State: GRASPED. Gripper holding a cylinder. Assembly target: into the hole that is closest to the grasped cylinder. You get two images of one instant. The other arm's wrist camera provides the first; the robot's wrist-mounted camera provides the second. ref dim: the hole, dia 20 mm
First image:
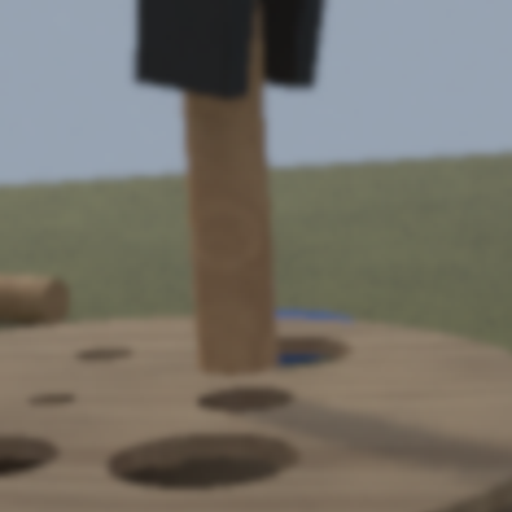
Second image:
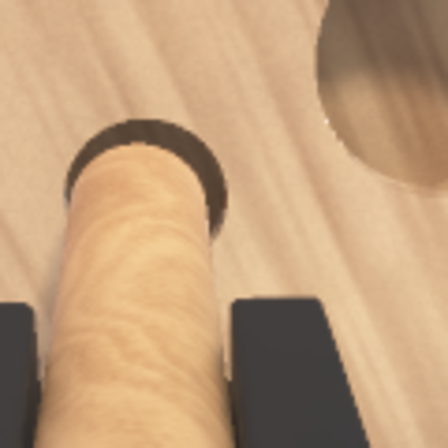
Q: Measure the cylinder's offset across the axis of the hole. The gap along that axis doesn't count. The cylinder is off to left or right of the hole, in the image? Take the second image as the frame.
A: Left
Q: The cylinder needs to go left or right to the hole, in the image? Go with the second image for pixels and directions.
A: Right
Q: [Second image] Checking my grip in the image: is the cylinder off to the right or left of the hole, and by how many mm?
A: Left, 1 mm
